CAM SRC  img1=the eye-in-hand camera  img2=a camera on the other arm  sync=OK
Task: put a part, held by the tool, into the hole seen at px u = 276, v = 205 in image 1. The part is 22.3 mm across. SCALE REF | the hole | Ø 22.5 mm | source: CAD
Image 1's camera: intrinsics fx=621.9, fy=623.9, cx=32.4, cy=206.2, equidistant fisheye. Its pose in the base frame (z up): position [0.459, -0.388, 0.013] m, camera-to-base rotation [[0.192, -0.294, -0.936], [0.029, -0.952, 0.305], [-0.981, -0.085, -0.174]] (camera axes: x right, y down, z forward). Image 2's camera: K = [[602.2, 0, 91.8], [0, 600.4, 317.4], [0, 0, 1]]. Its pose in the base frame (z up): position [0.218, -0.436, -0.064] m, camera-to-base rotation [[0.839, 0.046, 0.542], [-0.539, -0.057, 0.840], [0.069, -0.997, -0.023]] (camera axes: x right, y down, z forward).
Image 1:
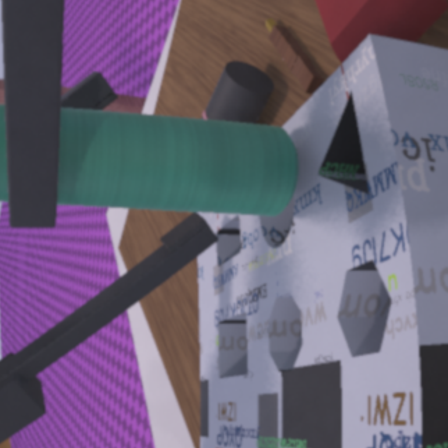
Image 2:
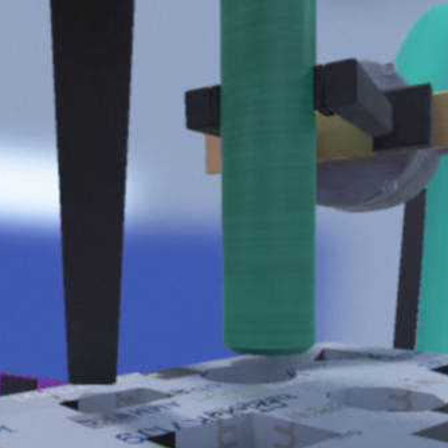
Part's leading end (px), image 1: [281, 171]
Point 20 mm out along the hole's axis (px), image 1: [206, 202]
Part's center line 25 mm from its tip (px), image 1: [188, 164]
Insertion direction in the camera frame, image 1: [1.00, 0.05, 0.05]
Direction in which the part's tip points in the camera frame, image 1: [1.00, 0.05, 0.07]
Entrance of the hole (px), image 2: [247, 374]
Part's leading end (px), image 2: [267, 350]
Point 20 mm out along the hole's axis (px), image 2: [245, 289]
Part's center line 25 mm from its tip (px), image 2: [267, 251]
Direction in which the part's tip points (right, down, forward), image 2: [0.03, 1.00, 0.08]
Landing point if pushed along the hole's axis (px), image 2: [268, 364]
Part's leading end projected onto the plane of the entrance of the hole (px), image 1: [294, 172]
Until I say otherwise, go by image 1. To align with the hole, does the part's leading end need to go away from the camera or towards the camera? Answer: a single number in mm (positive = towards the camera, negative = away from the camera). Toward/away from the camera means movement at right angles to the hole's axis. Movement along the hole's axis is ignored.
-10.0
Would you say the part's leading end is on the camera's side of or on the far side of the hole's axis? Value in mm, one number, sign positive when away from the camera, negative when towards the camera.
-10.0
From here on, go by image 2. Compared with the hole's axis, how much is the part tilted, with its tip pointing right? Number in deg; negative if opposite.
-1
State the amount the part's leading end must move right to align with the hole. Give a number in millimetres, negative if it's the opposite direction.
-4.9
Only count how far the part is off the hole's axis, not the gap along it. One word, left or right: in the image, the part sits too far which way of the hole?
right
